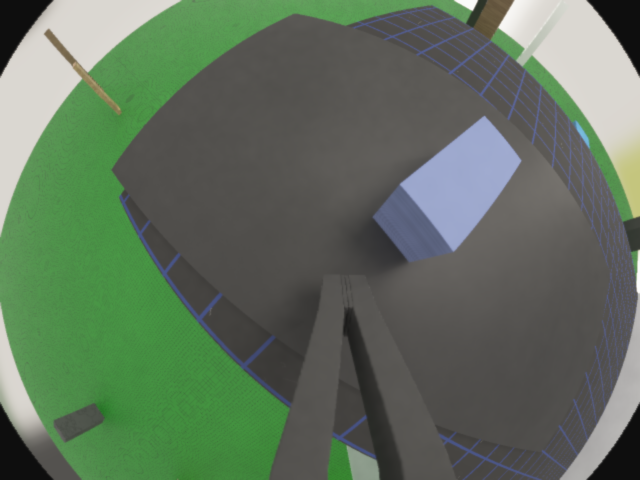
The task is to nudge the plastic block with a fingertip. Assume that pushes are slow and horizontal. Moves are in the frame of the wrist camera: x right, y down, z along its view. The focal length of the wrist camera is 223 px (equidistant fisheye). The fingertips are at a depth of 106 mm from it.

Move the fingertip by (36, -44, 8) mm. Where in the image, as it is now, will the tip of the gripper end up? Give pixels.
(406, 204)

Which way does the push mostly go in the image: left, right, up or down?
up

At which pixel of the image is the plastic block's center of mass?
(452, 186)

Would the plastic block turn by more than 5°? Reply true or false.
true

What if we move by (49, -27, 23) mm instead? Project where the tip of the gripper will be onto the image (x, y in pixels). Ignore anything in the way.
(417, 235)

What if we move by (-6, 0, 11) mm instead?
(329, 286)

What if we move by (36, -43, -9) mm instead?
(419, 201)

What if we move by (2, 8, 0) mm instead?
(346, 306)

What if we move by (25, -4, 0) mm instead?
(392, 281)

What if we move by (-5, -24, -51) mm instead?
(343, 243)
